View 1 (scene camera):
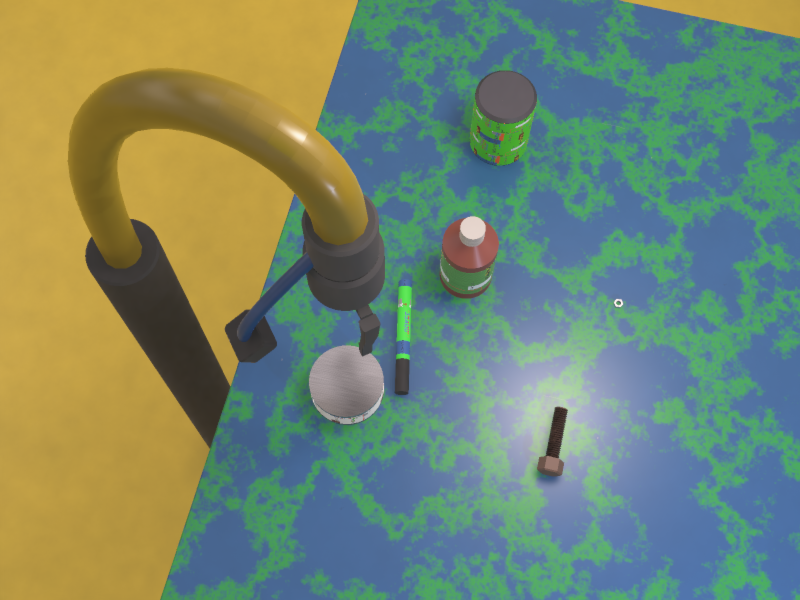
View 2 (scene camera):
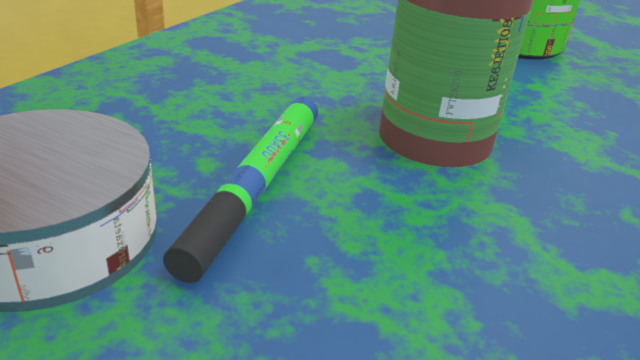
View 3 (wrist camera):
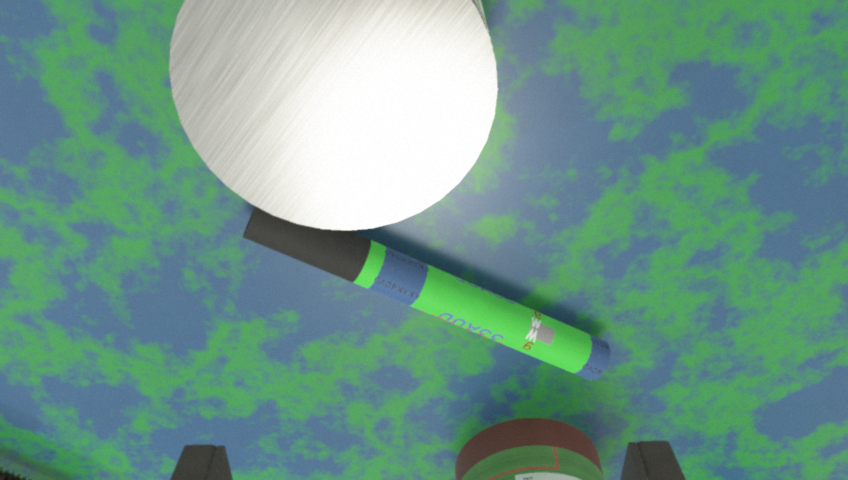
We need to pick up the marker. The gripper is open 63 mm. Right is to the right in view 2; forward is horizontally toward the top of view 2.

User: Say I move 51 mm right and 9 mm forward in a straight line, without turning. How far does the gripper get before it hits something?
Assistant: All the way
